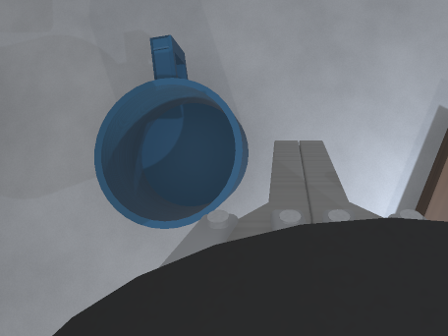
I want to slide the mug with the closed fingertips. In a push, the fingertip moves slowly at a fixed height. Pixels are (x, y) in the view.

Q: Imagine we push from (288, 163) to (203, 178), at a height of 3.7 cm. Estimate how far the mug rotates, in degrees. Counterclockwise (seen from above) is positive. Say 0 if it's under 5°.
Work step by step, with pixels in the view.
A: In the view, it goes mostly left.
The center of mass is at (183, 142).
The push's line passes below the center of mass.
Pushing left, below the center of mass, turns it clockwise.
Answer: -39
